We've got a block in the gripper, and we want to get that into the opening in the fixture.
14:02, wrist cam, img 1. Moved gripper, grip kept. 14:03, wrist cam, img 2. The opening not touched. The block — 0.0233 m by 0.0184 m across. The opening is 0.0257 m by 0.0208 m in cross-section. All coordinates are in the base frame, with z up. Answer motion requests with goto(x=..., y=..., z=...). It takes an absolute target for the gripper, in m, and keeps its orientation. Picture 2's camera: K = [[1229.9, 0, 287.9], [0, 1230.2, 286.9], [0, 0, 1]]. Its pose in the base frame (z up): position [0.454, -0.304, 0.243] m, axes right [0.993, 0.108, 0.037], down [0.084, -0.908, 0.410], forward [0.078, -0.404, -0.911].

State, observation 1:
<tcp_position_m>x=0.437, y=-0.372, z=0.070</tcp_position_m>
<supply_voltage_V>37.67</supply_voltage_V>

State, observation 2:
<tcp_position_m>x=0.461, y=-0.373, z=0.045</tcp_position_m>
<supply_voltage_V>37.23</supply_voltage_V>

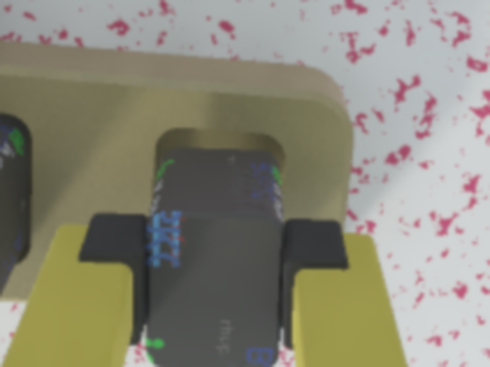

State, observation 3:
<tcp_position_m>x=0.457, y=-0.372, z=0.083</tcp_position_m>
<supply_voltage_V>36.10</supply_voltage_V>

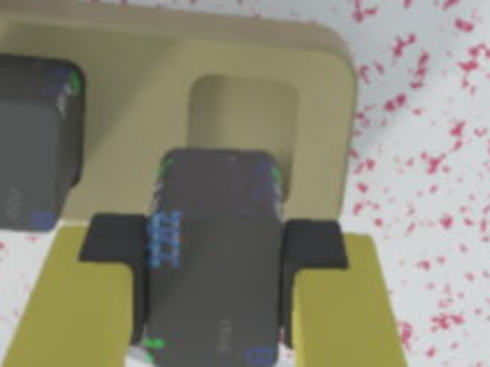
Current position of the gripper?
x=0.457, y=-0.372, z=0.083

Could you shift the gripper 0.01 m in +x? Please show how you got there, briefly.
Now at x=0.457, y=-0.372, z=0.083
Move by x=0.010, y=0.000, z=0.000
x: 0.457 + 0.010 = 0.467
y: -0.372 + 0.000 = -0.372
z: 0.083 + 0.000 = 0.083
Answer: goto(x=0.467, y=-0.372, z=0.083)

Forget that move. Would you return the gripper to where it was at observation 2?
goto(x=0.461, y=-0.373, z=0.045)
